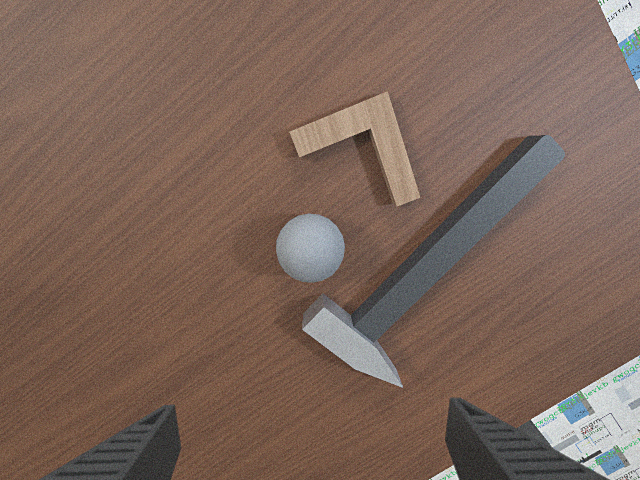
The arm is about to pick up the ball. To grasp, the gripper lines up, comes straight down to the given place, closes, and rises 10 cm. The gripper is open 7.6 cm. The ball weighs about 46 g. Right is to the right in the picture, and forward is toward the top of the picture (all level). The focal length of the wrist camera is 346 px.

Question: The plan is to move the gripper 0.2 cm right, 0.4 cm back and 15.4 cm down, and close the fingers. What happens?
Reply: It slips out of the fingers as they lift.

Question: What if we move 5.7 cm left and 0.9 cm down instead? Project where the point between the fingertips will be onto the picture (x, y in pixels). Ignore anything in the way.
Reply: (126, 402)

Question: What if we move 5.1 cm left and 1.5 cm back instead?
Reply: (138, 469)
